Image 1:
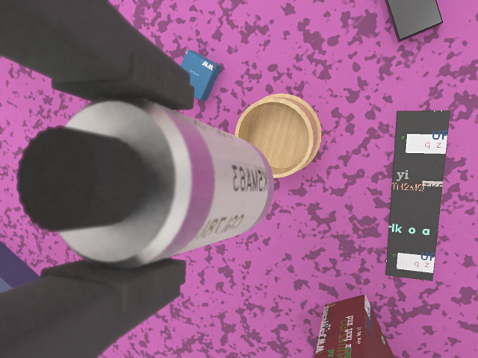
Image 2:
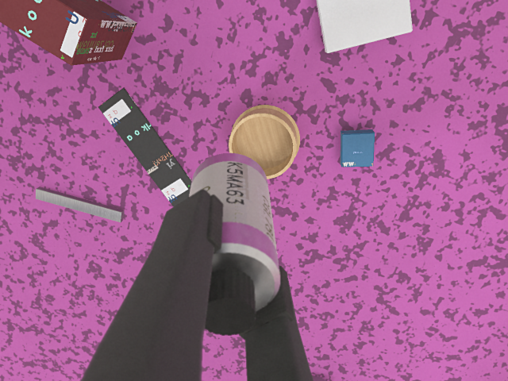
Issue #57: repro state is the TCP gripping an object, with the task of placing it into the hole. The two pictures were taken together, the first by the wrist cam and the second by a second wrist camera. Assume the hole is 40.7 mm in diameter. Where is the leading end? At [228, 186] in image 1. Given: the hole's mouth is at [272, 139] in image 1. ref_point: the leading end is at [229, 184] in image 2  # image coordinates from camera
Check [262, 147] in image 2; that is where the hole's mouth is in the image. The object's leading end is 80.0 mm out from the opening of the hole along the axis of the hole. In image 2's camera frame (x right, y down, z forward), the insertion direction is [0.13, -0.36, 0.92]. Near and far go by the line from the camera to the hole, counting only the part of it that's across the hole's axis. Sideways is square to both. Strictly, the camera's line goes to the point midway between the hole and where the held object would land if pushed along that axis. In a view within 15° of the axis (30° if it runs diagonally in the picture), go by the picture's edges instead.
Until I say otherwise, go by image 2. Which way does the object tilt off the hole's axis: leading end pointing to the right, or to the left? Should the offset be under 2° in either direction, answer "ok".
Left
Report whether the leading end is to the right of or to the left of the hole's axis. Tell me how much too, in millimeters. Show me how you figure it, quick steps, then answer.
Leading end at [229, 184], hole at [262, 147]
Gap along the axis ≈ 80.0 mm
Pushed straight in, it lands at [252, 141]
Its miss has a component of 11.4 px to the left
Scale that way ≈ 1.52 px/mm
Offset = 11.4 / 1.52 = 7.5 mm
Final answer: 7.5 mm left
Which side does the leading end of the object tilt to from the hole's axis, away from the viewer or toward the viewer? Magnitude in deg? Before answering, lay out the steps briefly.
Leading end at [229, 184]
50 mm back along its center line: [228, 259]
If it were straight, that would be at [203, 234]
The difference has a component of 14.7 px away from the viewer
At about 2.44 px/mm, that's 14.7 / 2.44 = 6.0 mm
Its tail end leans asin(6.0 / 50) = 7° that way, so its leading end points toward the viewer
Final answer: 7° toward
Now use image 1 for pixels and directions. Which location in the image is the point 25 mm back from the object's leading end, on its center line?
[196, 184]
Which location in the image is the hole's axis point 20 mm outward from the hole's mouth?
[263, 144]
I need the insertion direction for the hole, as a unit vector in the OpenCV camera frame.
[0.33, -0.23, 0.92]
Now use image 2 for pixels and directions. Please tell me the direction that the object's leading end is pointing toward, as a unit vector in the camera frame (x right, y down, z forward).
[-0.04, -0.55, 0.83]
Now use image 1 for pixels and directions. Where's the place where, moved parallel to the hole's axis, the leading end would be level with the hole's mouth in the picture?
[278, 151]
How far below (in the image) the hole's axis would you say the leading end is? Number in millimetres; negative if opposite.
+7.5
